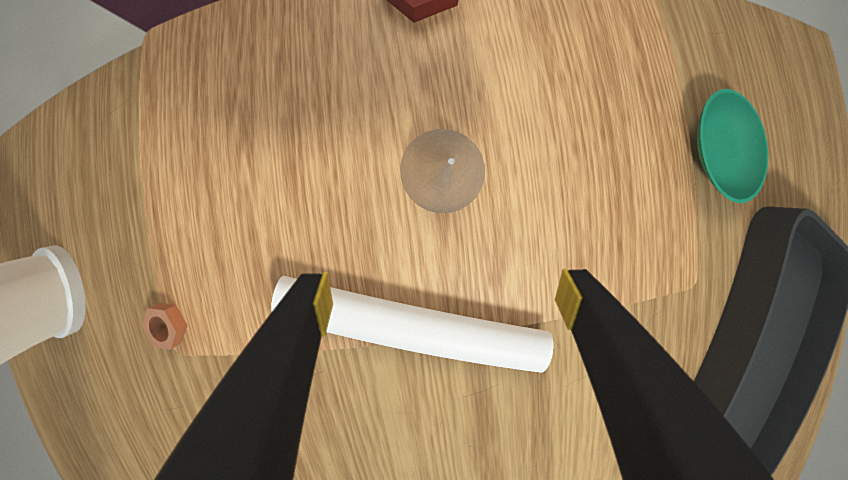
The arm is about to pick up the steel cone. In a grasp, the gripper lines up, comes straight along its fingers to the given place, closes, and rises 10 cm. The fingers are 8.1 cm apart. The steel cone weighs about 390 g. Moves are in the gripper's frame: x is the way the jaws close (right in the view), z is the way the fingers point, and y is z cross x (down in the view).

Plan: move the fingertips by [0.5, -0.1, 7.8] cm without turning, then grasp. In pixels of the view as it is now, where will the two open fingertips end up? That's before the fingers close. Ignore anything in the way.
[368, 193] and [520, 193]

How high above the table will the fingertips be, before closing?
4.5 cm

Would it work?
No.

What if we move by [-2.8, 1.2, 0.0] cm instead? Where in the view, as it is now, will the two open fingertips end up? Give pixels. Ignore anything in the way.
[265, 311] and [479, 312]

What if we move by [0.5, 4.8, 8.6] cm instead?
[375, 262] and [506, 260]

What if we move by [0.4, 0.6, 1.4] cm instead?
[350, 277] and [554, 273]

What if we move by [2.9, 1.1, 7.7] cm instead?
[414, 213] and [558, 213]
